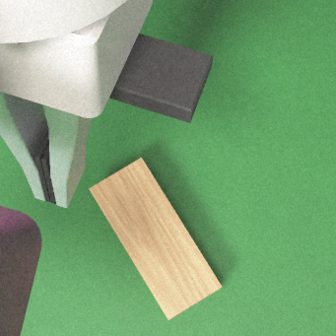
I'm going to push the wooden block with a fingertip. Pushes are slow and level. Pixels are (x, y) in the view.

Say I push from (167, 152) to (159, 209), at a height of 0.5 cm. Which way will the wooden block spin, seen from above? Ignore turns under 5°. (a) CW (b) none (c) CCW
c
